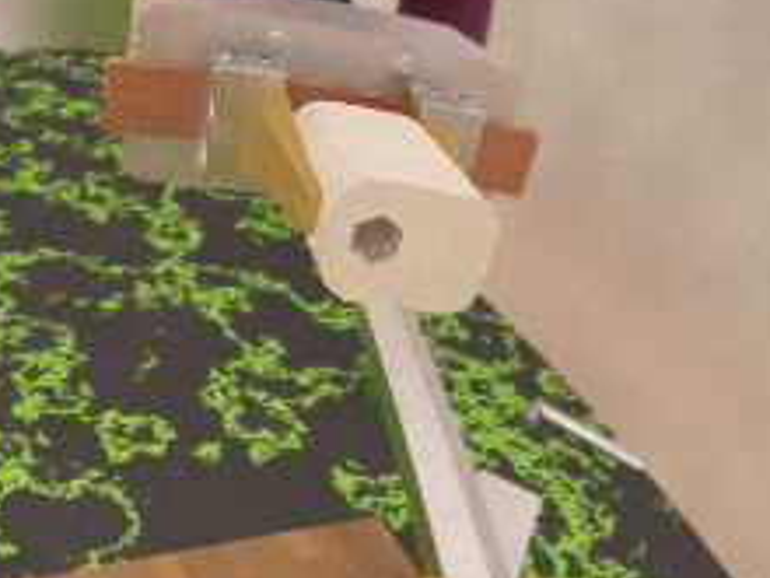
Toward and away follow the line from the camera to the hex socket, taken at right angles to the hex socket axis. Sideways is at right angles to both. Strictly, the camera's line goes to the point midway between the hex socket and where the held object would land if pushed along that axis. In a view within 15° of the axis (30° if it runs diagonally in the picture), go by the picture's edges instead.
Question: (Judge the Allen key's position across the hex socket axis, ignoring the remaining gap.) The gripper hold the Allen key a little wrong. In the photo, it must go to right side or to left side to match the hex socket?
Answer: Right side
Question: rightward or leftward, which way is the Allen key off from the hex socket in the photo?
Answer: leftward
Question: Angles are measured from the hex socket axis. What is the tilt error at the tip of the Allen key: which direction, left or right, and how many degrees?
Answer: Right, 2°
